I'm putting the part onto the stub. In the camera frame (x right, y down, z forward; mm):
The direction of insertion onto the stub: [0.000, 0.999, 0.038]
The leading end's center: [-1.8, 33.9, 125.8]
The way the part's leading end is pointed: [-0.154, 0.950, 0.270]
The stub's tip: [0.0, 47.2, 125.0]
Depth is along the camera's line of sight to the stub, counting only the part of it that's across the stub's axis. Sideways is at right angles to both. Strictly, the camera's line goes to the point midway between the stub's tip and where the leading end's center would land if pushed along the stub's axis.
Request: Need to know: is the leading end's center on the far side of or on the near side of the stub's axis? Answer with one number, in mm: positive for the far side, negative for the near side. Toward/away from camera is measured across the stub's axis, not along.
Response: 1
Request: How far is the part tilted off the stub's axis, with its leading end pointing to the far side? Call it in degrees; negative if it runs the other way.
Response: 14
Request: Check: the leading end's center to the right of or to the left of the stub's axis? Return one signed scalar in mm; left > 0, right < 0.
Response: 2
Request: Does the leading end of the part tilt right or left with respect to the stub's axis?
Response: Left
